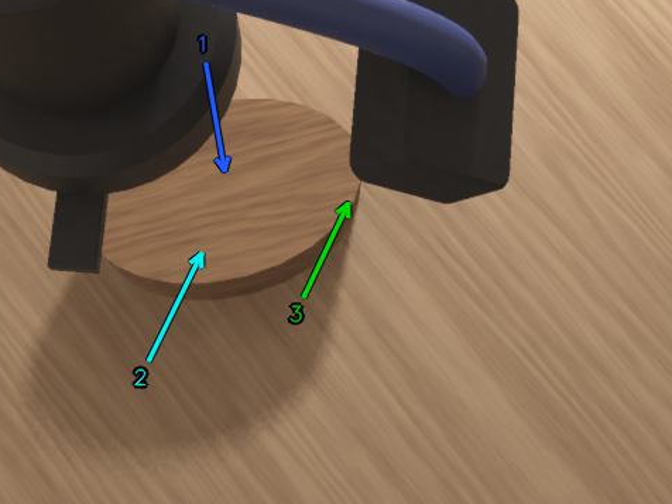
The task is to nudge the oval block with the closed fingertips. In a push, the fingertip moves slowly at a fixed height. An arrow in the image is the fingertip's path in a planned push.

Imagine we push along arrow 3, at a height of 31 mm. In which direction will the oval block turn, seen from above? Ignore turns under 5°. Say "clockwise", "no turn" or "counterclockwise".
counterclockwise
